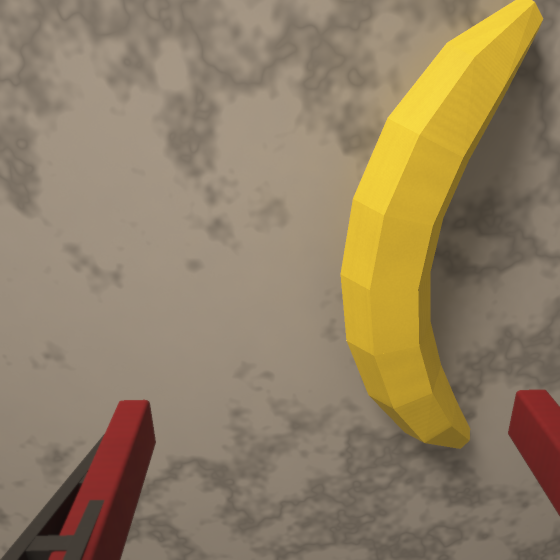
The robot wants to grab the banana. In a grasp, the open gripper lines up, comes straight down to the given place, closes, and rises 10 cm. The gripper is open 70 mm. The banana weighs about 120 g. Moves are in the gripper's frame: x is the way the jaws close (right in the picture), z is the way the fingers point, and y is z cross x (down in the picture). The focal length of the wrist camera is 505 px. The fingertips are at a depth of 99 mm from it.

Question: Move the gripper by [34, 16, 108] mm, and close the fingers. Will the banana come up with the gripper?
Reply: Yes.
